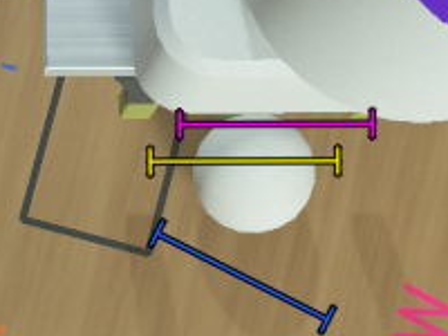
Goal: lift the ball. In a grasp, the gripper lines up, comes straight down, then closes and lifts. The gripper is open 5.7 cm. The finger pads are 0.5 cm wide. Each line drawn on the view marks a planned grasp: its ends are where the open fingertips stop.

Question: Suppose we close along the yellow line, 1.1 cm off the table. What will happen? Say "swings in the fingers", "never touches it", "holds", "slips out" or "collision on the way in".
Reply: holds
